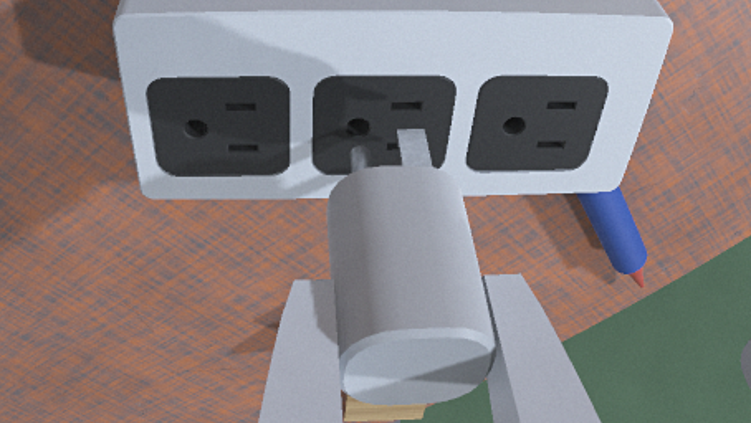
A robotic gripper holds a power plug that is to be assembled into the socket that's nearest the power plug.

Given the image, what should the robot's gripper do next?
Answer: It's lined up and straight, so slide it straight in.
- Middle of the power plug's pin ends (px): (385, 151)
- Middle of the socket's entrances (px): (382, 127)
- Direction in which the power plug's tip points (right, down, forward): [-0.01, -0.65, 0.76]
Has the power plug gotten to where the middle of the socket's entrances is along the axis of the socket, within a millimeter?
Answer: No
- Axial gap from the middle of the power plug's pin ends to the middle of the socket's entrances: 8.6 mm
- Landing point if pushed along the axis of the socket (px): (381, 127)
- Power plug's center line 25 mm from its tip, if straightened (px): (397, 232)
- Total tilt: 0°
